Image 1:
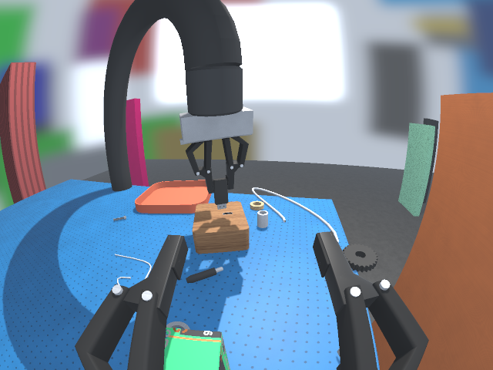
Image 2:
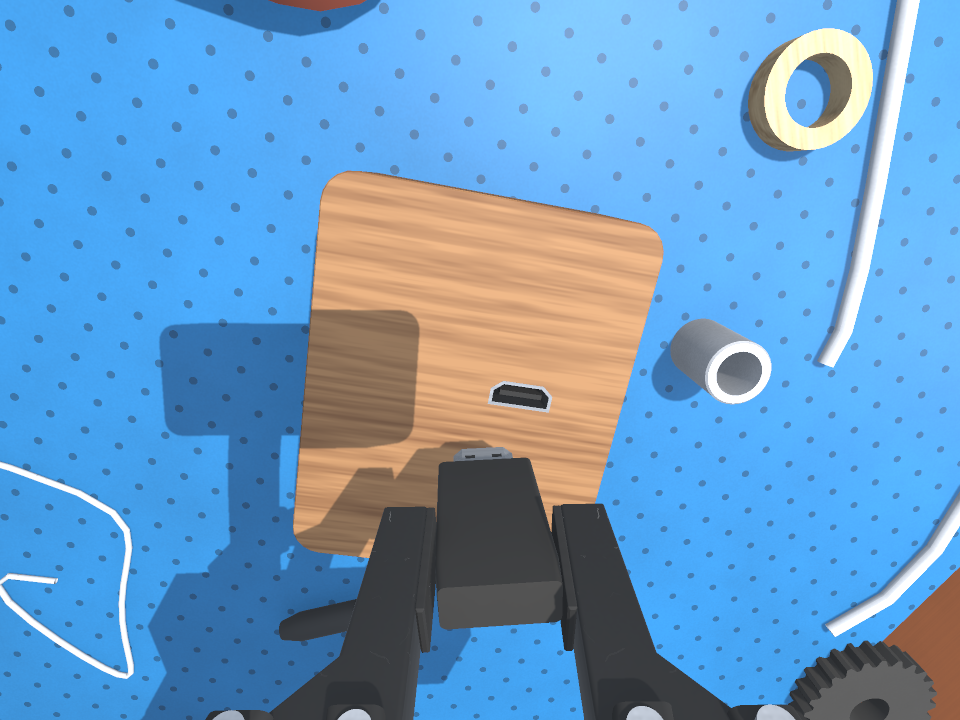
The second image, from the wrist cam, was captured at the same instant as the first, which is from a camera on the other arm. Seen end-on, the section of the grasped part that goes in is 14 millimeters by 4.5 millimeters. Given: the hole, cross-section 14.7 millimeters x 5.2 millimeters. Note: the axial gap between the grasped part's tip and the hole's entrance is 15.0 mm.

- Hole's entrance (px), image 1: (227, 213)
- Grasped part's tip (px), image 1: (221, 208)
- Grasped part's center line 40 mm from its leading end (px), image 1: (220, 184)
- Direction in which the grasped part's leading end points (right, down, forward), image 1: [0.02, 0.95, 0.31]
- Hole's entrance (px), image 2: (521, 396)
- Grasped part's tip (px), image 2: (482, 455)
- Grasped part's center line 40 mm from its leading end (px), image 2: (496, 569)
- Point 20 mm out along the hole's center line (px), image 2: (532, 429)
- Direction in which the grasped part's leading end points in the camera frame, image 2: [-0.05, -0.32, 0.95]
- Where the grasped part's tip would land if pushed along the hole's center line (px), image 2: (479, 428)
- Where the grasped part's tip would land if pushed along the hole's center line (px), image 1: (222, 216)
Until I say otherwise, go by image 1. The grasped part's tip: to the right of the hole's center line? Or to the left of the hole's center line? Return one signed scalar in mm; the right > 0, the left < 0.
-8.8
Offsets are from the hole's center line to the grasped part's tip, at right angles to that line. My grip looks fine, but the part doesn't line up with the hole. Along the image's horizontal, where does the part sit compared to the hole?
To the left of it.
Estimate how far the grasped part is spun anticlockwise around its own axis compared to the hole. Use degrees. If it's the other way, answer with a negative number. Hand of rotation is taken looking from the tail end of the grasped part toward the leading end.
12
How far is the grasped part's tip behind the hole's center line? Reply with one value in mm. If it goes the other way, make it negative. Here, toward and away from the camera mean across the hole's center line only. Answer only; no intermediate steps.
-11.1
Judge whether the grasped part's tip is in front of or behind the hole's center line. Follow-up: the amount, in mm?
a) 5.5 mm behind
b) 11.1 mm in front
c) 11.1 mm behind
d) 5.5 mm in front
b
